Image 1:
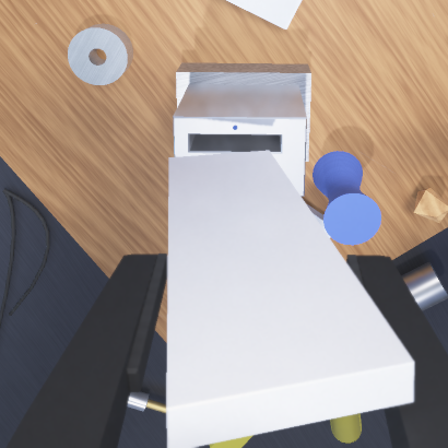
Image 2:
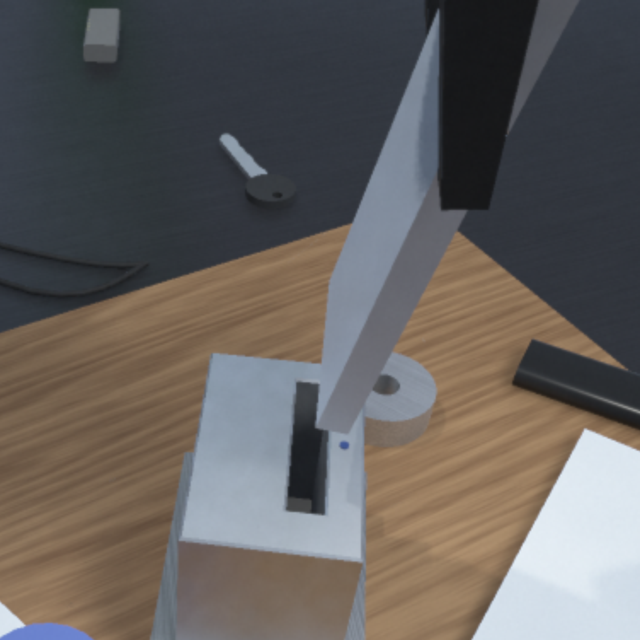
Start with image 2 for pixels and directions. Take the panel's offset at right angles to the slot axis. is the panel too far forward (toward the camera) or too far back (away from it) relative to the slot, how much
too far back, 4.4 mm
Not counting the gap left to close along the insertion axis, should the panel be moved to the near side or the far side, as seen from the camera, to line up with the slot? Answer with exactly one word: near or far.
near
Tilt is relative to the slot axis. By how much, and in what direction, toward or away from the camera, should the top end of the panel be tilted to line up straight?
11° away from the camera
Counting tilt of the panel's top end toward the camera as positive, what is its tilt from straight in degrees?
11°
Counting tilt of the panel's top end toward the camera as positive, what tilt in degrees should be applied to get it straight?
-11°
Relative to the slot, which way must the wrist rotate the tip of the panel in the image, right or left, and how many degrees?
Right, 9 degrees
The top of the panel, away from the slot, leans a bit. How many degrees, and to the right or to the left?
9° to the right
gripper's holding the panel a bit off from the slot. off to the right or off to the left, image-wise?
to the right
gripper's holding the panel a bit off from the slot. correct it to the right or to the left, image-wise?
to the left
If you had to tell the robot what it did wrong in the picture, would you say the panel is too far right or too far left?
I'd say it's too far right.
